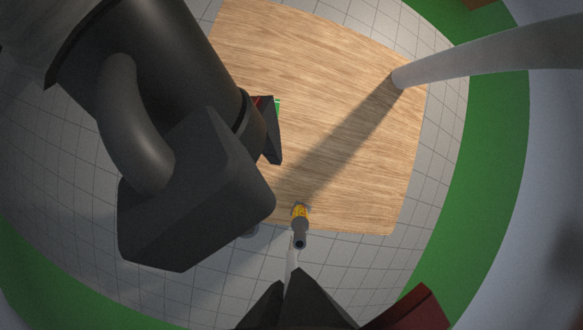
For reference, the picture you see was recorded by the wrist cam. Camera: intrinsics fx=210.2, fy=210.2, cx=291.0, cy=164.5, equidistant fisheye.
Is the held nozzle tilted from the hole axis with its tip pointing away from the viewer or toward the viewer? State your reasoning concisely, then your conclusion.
If it were straight, the held nozzle would be seen about 21° from end-on
It's seen about 19° from end-on
Its rear end leans 21 - 19 = 2° toward the viewer, so its tip points away from the viewer
=> Away

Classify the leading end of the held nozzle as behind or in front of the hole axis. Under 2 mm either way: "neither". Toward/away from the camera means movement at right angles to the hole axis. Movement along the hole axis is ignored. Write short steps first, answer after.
Tip at (291, 235), hole at (299, 244)
Gap along the axis ≈ 0.2 mm
Pushed straight in, it lands at (291, 235)
Its miss has a component of 7.9 px toward the viewer
Scale that way ≈ 0.95 px/mm
Offset = 7.9 / 0.95 = 8.3 mm
=> In front

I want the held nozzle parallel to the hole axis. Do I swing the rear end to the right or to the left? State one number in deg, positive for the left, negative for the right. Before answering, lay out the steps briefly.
Tip at (291, 235)
50 mm back along its center line: (291, 257)
If it were straight, that would be at (288, 259)
The difference has a component of 3.0 px to the right
At about 1.38 px/mm, that's 3.0 / 1.38 = 2.2 mm
Its rear end leans asin(2.2 / 50) = 3° that way, so its tip points to the left
=> +3
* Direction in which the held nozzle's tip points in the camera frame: [0.00, 0.00, 1.00]
